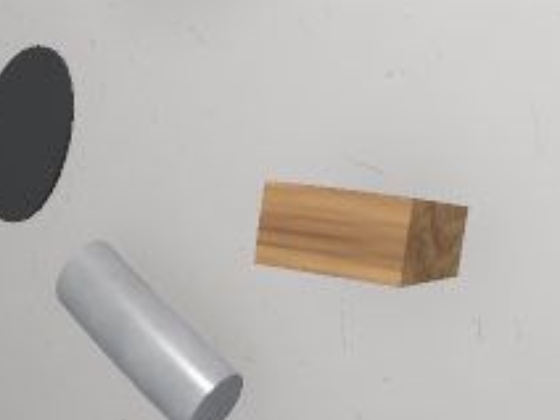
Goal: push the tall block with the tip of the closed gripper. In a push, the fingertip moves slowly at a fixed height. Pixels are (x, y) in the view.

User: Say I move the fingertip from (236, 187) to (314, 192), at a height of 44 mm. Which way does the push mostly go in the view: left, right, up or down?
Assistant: right

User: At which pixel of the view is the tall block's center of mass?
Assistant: (367, 231)

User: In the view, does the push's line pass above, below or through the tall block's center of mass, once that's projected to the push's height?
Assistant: Above it

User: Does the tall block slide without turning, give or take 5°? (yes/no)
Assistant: no
